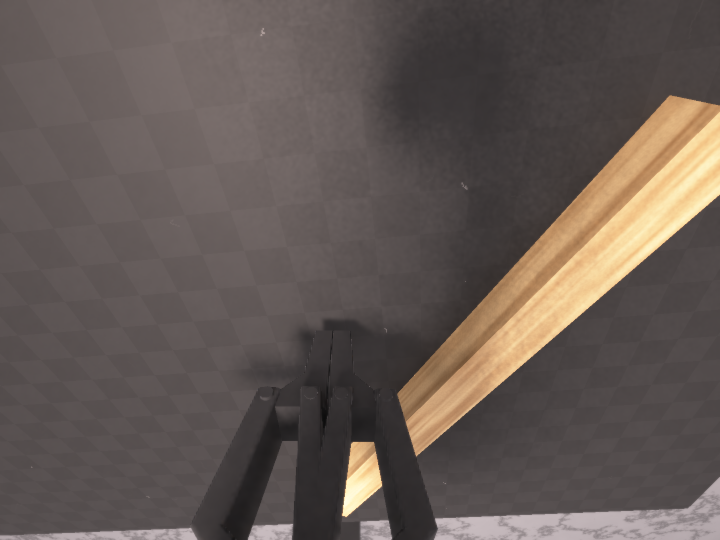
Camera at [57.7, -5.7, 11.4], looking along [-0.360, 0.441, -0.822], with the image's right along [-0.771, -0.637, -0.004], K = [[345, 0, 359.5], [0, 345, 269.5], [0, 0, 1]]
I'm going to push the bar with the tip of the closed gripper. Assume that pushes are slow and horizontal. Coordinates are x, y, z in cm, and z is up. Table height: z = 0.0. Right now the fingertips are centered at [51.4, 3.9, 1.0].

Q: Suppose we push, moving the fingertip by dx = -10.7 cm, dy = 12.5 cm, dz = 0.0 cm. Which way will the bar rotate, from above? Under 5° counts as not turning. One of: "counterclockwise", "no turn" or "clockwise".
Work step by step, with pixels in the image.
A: The push goes from [333, 348] to [347, 508].
In the image, it goes mostly down.
The center of mass is at [446, 386].
The push's line passes left of the center of mass.
Pushing down, left of the center of mass, turns it counterclockwise.
Answer: counterclockwise
